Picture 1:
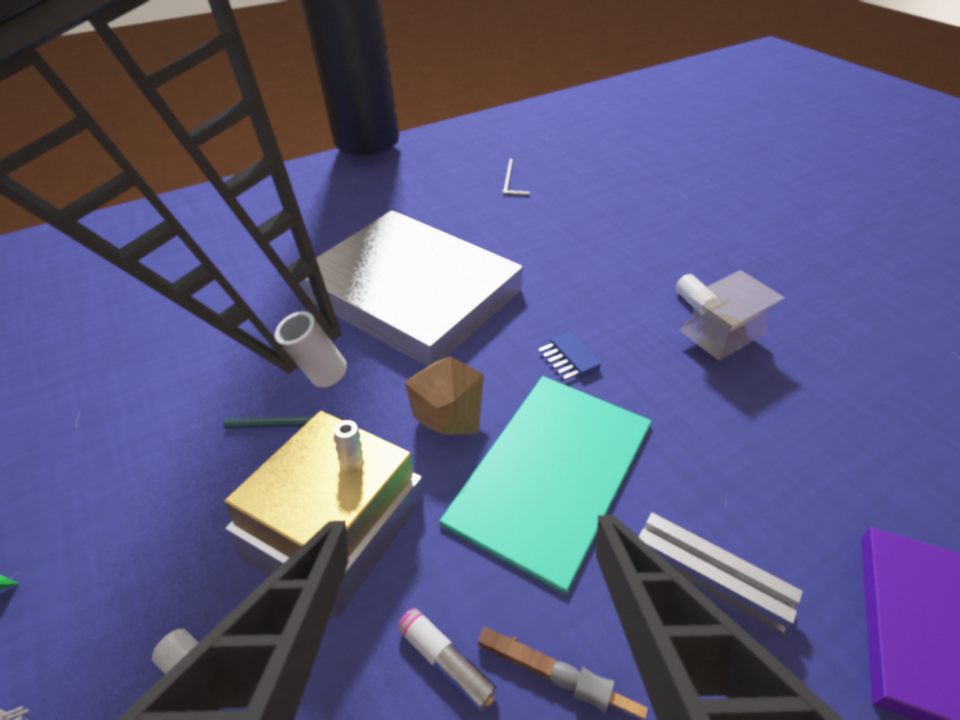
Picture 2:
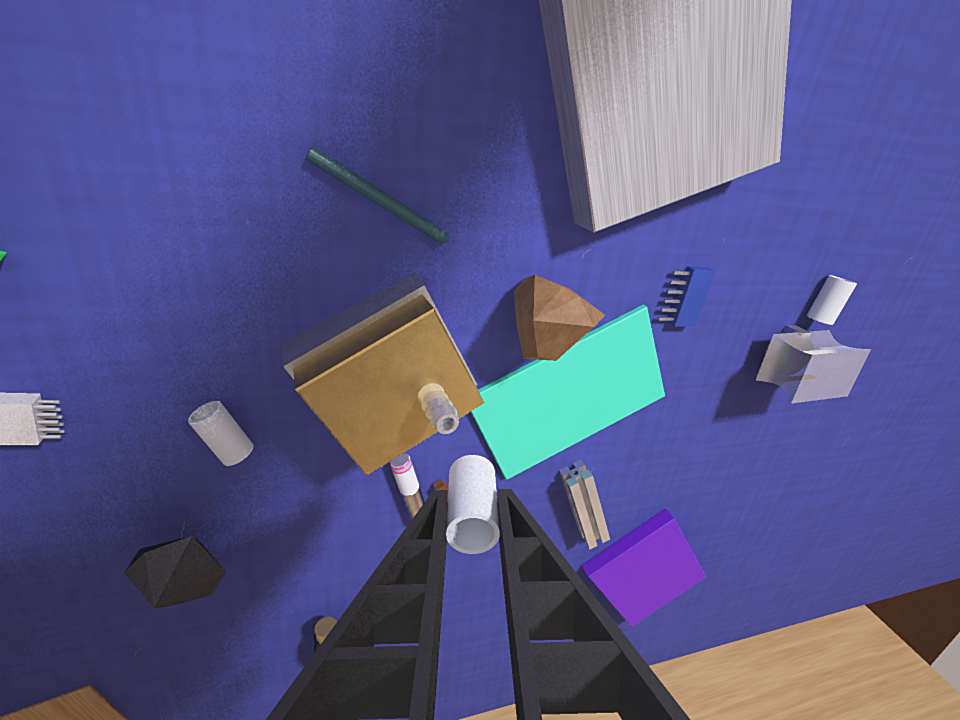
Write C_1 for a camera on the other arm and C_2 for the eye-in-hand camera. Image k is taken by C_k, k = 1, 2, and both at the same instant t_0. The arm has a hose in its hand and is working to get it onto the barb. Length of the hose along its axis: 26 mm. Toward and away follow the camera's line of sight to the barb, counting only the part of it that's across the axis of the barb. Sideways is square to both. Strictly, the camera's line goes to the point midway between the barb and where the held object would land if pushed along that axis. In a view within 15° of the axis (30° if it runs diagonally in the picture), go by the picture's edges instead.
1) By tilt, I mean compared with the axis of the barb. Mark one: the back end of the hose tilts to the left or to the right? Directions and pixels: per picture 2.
left
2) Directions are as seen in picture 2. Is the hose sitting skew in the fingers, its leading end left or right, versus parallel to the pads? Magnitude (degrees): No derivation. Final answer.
0 deg
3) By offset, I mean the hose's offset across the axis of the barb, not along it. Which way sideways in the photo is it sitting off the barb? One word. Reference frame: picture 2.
left
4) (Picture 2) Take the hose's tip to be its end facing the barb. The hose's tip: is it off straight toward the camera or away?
Away, by 9°.
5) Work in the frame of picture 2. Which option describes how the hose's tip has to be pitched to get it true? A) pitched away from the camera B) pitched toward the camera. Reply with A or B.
B
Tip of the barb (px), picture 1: [345, 428]
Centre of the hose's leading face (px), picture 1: [329, 371]
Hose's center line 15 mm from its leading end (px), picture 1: [309, 346]
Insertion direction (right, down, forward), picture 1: [-0.03, 0.75, 0.66]
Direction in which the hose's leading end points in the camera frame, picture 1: [0.26, 0.59, 0.76]
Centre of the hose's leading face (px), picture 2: [472, 472]
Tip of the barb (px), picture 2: [447, 424]
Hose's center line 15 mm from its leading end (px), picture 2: [472, 506]
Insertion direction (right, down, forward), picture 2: [-0.36, -0.42, 0.83]
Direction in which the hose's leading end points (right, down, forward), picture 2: [-0.02, -0.43, 0.90]
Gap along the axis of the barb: 30.7 mm
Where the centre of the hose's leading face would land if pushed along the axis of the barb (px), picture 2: [442, 421]
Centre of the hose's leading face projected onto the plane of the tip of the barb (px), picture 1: [339, 428]
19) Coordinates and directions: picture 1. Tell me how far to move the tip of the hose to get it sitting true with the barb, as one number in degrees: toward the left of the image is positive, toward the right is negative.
19°
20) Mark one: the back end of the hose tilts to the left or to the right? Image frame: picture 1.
left
